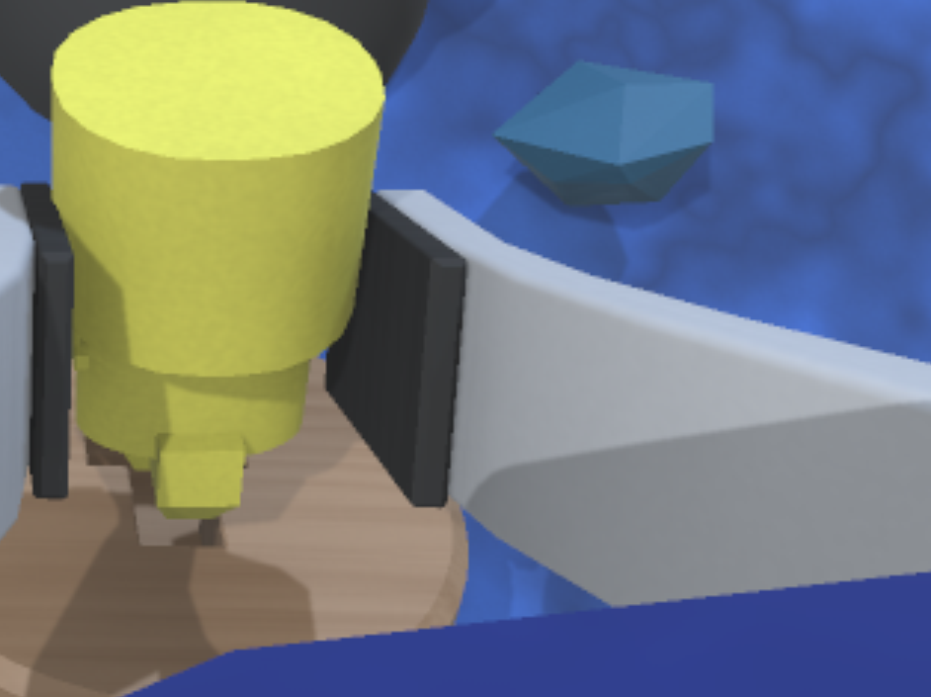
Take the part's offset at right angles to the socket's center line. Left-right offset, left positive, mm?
-1.0 mm

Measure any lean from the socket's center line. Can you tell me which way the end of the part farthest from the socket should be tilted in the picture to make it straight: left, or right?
Right

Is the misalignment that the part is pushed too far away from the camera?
No

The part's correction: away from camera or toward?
Away from the camera.

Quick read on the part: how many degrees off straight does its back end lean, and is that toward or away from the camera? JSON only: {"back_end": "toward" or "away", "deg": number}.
{"back_end": "toward", "deg": 5}

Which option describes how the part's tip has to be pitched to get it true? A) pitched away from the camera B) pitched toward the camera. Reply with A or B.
B
